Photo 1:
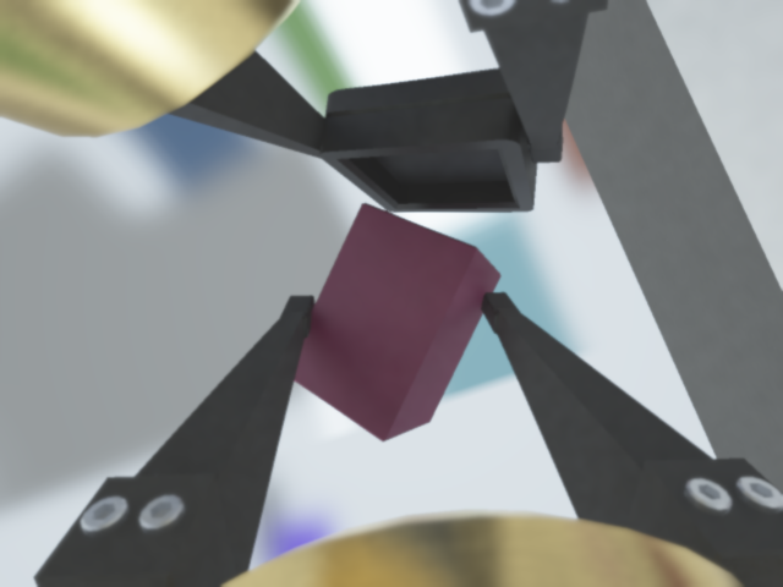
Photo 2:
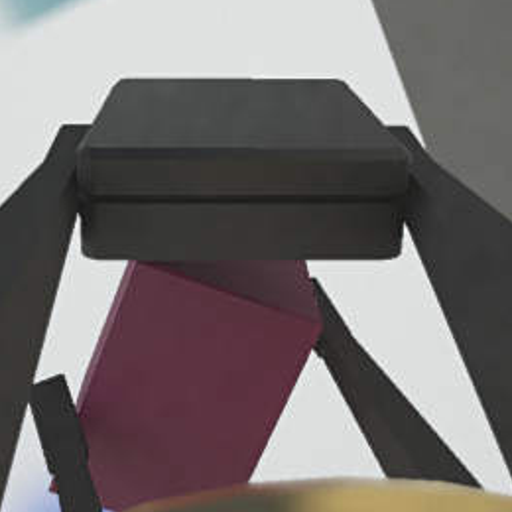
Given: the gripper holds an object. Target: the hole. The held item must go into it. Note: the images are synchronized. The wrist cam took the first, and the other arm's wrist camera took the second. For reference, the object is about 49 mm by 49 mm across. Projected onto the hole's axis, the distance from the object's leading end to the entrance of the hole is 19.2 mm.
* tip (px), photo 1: [437, 239]
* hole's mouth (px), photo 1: [436, 186]
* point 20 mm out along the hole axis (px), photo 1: [431, 235]
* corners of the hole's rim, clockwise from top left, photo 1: [343, 161], [495, 151], [514, 207], [398, 208]
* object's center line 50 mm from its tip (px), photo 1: [385, 349]
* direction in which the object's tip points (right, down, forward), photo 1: [0.43, -0.90, -0.05]
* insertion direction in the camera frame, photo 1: [0.11, -0.99, 0.09]
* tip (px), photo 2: [230, 247]
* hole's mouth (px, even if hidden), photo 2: [235, 196]
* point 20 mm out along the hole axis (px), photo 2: [234, 267]
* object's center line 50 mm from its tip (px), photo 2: [170, 391]
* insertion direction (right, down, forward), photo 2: [0.01, -0.96, -0.27]
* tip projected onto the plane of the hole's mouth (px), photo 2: [231, 182]
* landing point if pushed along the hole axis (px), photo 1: [442, 194]

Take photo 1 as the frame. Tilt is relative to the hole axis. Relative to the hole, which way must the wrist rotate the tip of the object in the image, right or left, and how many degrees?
Left, 19.3 degrees

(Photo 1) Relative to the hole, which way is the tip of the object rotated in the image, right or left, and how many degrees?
Right, 19.3 degrees

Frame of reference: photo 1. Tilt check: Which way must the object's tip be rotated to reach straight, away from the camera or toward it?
The tip must be rotated 6.3° away from the camera.

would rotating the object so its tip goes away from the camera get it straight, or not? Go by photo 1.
yes

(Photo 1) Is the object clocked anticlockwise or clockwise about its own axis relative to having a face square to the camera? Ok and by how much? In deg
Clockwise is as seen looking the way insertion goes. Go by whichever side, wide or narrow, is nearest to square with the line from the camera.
anticlockwise, 22.6 degrees

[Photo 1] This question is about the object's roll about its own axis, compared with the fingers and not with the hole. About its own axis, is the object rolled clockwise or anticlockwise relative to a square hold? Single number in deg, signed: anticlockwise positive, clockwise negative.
28.5

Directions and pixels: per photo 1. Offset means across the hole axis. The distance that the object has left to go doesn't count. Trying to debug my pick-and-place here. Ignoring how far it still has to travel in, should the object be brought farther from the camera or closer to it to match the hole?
Closer

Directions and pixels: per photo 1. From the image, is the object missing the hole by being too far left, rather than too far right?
No

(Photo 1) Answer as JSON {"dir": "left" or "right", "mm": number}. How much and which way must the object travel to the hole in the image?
{"dir": "left", "mm": 3}

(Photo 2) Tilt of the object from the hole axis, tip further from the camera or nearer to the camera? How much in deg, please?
further, 1.3 degrees
